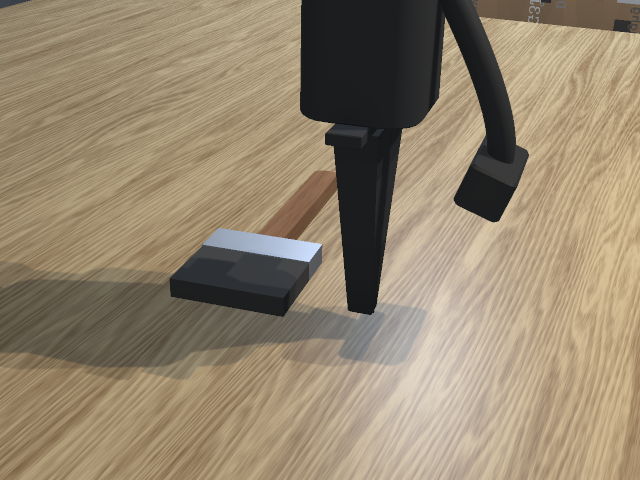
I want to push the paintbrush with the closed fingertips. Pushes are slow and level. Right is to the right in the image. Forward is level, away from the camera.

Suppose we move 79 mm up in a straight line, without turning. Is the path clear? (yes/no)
yes
